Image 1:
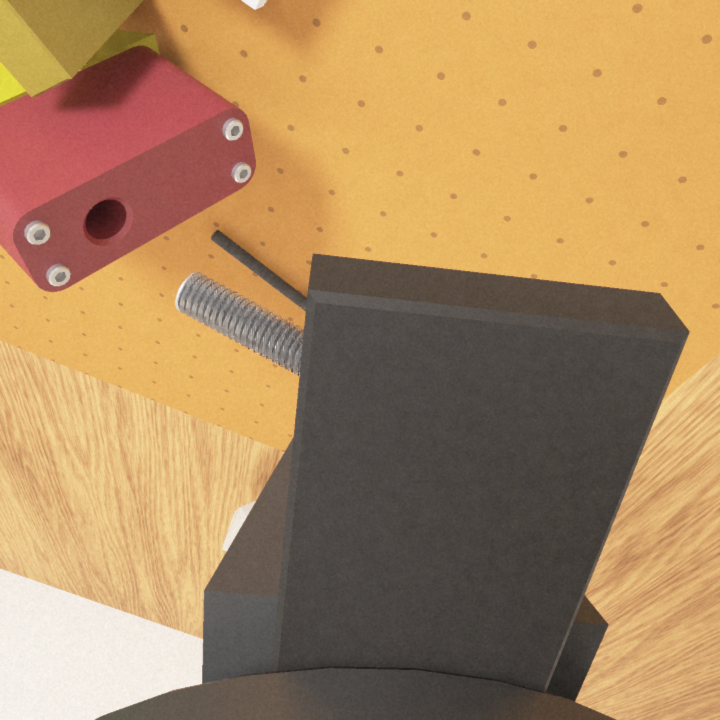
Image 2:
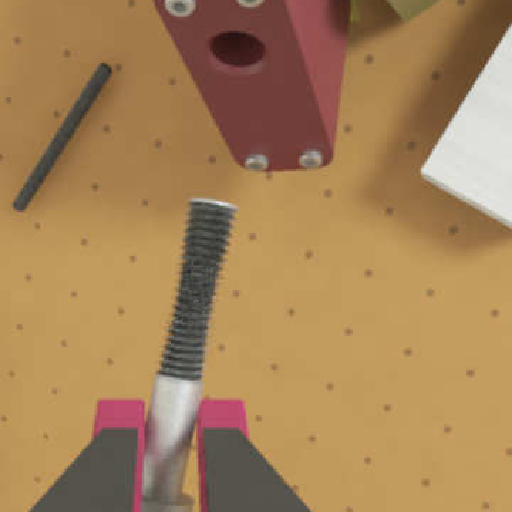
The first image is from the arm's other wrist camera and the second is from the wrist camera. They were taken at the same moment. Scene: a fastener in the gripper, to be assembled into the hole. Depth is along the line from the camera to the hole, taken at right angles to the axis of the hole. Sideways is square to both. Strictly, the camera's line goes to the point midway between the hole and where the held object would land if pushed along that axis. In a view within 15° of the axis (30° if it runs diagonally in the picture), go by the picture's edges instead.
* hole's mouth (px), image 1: (108,221)
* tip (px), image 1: (188,291)
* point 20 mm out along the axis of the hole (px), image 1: (153,263)
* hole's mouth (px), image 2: (236,54)
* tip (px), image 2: (213,202)
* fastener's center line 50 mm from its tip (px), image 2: (164,455)
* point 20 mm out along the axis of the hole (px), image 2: (223,142)
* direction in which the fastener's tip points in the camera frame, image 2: [0.19, -0.97, -0.12]
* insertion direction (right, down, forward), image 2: [0.15, -0.96, 0.24]
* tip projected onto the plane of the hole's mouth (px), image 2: (236,57)
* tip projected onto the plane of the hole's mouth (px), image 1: (112,221)
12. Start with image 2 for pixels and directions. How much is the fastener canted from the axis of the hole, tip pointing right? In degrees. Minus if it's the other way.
2
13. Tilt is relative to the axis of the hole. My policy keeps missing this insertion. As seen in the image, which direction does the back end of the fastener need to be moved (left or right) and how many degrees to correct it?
Right, 2 degrees
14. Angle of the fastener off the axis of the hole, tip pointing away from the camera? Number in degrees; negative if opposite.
-21
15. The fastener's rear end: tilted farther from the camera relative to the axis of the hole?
yes
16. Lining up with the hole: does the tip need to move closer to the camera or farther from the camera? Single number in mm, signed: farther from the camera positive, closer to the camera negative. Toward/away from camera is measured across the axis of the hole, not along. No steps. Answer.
-1
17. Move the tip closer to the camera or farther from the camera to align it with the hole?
closer
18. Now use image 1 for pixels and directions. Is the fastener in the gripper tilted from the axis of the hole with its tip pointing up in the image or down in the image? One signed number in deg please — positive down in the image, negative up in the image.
13
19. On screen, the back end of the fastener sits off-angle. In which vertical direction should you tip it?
Down
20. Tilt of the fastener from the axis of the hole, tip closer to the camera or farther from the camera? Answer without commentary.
closer
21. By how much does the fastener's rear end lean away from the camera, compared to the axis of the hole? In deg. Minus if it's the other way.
16
